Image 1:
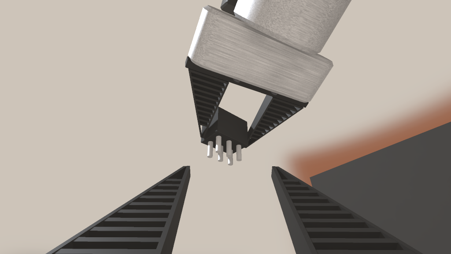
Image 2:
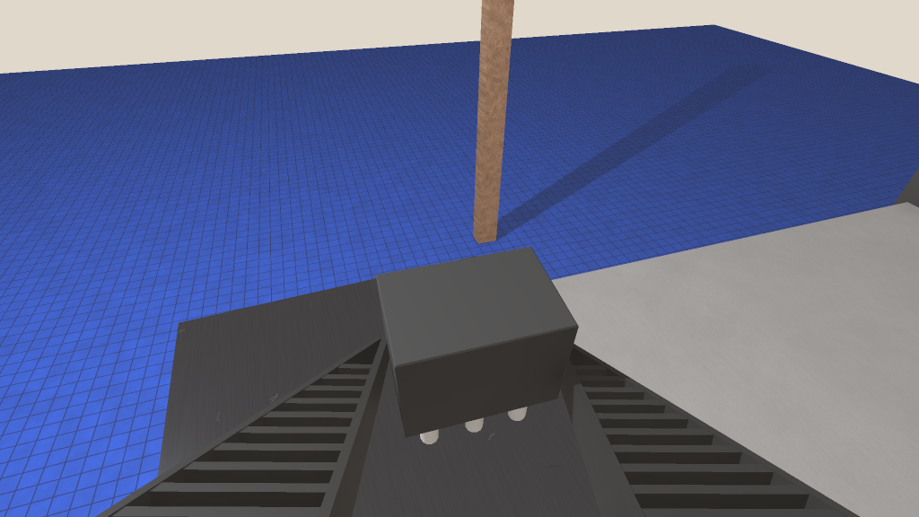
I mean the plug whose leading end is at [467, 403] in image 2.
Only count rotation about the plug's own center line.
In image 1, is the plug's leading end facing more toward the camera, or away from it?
Toward
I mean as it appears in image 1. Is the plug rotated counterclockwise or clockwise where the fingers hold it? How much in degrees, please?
Clockwise, 16 degrees
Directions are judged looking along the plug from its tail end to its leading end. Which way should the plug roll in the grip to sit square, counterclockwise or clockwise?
Clockwise
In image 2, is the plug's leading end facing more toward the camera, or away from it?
Away
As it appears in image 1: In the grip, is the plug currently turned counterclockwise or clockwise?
Clockwise
